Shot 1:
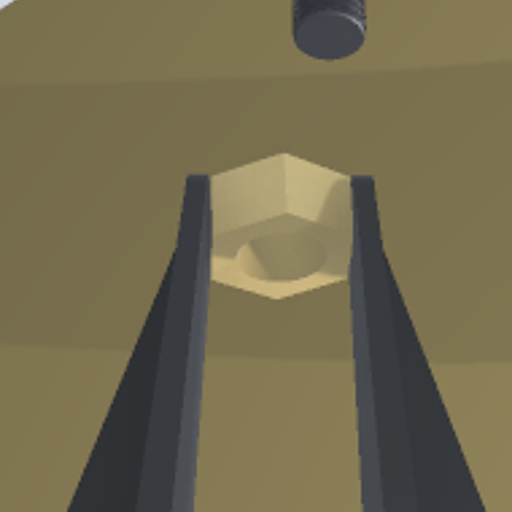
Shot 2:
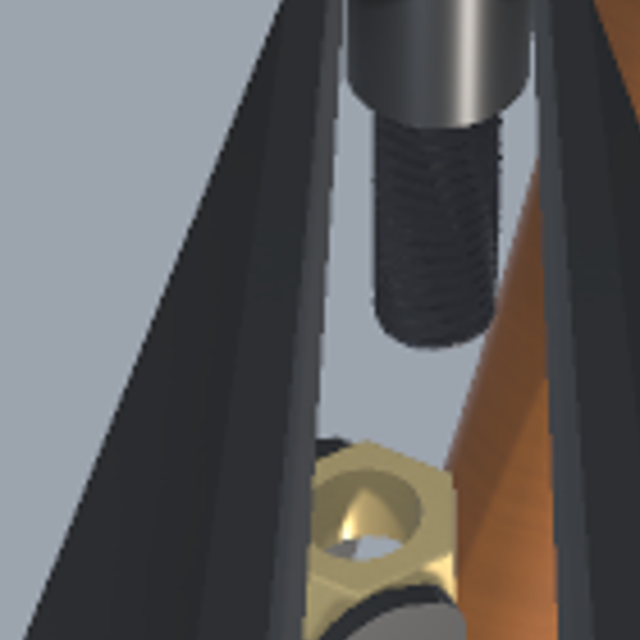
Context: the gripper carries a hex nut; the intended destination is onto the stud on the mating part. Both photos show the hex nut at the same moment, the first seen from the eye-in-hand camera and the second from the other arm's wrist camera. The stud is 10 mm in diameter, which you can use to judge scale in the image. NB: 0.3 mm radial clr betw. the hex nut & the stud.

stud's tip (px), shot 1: (329, 37)
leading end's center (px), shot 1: (278, 197)
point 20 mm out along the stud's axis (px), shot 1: (331, 157)
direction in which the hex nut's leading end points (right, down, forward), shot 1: [-0.09, -0.83, 0.56]
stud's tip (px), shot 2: (435, 309)
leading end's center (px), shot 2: (362, 513)
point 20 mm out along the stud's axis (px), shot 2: (433, 481)
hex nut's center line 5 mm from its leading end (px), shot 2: (363, 553)
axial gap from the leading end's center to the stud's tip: 28.7 mm
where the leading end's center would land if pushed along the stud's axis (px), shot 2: (358, 273)
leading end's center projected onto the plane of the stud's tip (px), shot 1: (280, 18)
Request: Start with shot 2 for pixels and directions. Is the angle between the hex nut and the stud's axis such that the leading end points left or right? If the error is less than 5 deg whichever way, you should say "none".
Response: none
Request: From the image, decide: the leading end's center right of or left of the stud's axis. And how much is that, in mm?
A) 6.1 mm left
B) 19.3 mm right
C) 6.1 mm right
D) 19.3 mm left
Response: A
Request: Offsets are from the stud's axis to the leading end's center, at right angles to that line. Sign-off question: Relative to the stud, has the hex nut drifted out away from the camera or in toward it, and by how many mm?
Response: Out away from the camera, 4.4 mm
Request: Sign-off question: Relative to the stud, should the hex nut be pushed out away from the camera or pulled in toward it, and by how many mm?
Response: In toward the camera, 4.4 mm
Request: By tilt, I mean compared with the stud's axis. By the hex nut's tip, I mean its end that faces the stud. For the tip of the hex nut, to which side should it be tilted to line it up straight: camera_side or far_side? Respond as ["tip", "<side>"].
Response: ["tip", "camera_side"]
